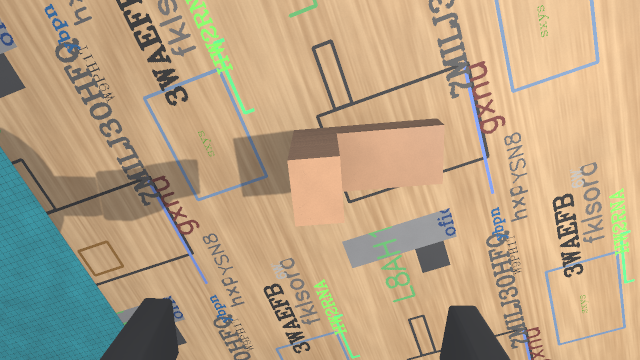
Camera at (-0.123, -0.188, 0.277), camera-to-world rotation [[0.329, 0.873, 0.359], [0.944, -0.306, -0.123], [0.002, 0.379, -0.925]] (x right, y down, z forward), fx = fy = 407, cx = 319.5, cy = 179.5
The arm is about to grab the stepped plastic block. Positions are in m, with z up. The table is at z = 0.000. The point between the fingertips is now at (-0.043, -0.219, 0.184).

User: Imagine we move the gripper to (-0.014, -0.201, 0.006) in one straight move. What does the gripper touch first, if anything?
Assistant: The stepped plastic block
